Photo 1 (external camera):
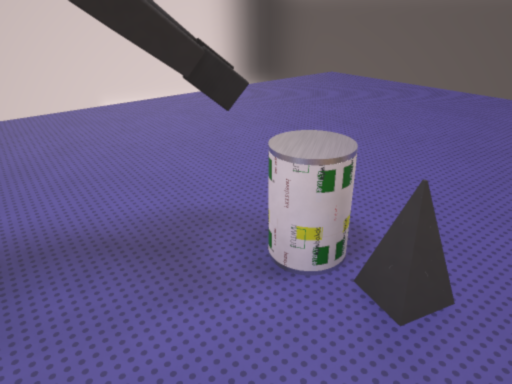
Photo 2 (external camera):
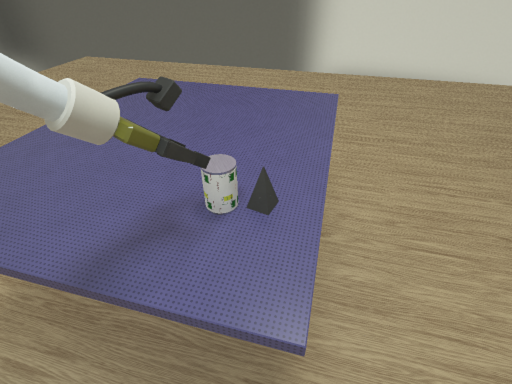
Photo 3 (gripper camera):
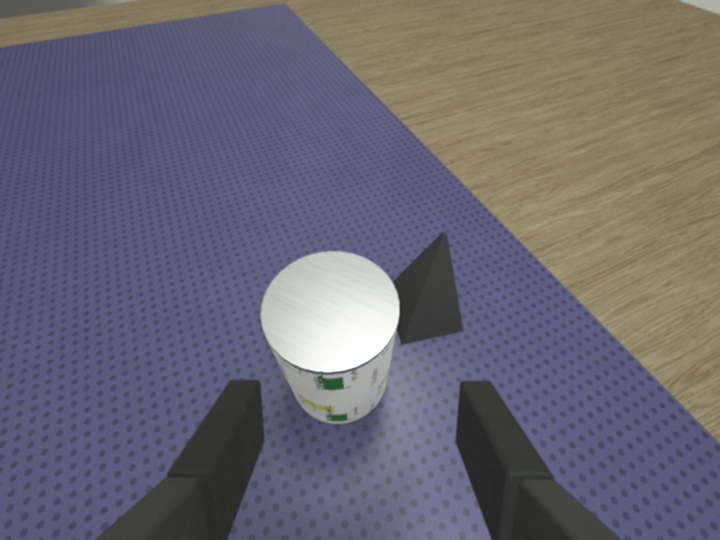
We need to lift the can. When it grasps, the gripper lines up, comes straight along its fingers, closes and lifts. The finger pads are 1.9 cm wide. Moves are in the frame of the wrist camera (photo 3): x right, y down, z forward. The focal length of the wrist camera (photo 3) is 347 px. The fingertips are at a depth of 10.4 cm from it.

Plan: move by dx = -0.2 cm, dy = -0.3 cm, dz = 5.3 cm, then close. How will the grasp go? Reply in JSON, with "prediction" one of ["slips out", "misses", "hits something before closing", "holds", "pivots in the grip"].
{"prediction": "misses"}
